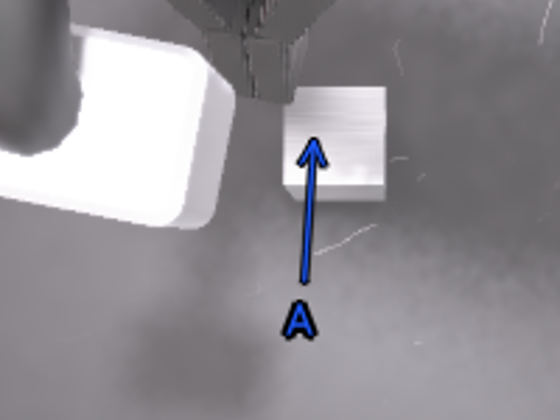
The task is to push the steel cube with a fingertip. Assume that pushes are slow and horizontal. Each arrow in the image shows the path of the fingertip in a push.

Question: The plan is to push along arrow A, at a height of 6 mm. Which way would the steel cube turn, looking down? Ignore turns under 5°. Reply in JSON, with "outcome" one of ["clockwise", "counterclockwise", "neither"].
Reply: {"outcome": "clockwise"}
